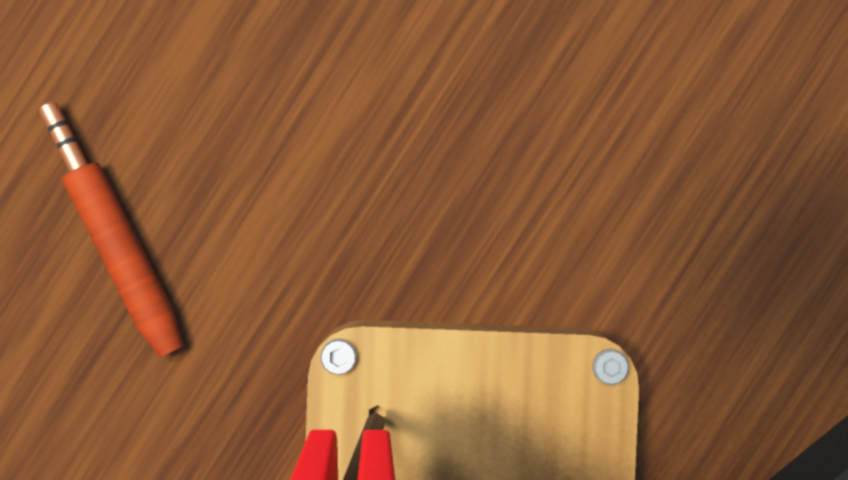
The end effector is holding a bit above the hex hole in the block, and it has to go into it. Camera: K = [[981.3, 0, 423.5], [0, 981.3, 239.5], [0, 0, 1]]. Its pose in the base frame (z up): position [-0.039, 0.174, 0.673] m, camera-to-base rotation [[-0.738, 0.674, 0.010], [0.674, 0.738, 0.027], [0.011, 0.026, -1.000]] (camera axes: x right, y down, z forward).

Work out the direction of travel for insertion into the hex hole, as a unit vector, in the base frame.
[0.00, 0.00, -1.00]
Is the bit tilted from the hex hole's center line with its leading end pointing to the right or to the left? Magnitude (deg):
3.1° right
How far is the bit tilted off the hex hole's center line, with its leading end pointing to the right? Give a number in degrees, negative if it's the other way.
+3.1
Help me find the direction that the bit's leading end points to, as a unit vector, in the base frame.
[-0.07, 0.00, -1.00]
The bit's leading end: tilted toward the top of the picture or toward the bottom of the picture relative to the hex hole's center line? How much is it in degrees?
2.6° up
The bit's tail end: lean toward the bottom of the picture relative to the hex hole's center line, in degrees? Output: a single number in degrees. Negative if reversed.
+2.6
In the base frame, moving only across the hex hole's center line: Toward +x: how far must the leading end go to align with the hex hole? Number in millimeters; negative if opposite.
0
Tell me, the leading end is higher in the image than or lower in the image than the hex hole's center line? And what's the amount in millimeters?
0 mm
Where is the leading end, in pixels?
[376, 421]
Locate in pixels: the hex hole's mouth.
[377, 414]
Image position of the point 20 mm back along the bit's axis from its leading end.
[364, 454]
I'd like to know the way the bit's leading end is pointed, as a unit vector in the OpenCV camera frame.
[0.04, -0.07, 1.00]
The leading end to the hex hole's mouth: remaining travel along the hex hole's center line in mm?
Hard to tell when looking along the axis: roughly 0 to 13 mm. A side view would help.
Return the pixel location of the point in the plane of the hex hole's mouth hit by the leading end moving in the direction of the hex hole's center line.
[377, 414]
